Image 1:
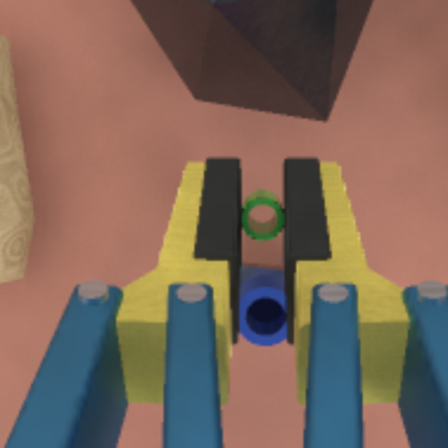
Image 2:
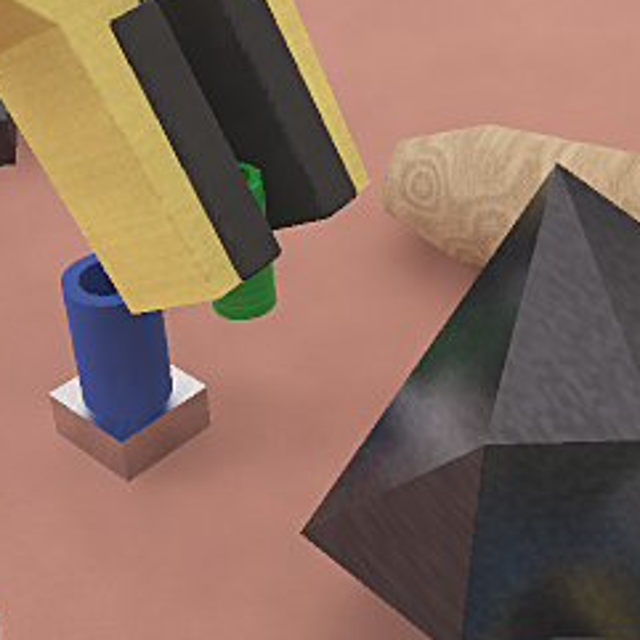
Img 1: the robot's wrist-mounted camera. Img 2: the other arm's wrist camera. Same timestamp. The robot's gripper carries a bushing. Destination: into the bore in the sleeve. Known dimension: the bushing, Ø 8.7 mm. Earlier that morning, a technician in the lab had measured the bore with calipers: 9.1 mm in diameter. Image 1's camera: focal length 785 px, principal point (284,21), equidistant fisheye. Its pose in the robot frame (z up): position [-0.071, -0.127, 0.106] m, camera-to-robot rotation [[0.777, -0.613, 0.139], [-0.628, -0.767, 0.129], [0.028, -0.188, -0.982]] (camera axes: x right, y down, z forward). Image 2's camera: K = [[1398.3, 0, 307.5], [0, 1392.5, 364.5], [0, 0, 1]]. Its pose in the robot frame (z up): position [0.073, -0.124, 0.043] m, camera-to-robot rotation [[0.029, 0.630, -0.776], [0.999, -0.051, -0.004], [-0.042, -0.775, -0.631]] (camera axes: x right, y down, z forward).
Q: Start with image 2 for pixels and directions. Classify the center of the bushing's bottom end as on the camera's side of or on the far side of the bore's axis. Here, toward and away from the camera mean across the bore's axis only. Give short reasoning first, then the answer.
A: Tip at (244,301), bore at (109,277)
Gap along the axis ≈ 5.7 mm
Pushed straight in, it lands at (247,334)
Its miss has a component of 73.7 px towards the camera
Scale that way ≈ 4.21 px/mm
Offset = 73.7 / 4.21 = 17.5 mm
Answer: Camera's side
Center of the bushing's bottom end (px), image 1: (262,209)
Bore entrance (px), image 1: (265,316)
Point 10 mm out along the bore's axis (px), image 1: (265,325)
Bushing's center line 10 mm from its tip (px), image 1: (262,214)
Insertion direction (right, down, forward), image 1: [-0.03, 0.19, 0.98]
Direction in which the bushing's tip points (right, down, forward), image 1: [-0.03, 0.13, 0.99]
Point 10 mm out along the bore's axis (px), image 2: (99,219)
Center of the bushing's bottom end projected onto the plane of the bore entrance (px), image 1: (262,207)
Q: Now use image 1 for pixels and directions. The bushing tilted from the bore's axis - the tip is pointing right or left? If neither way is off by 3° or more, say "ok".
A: ok
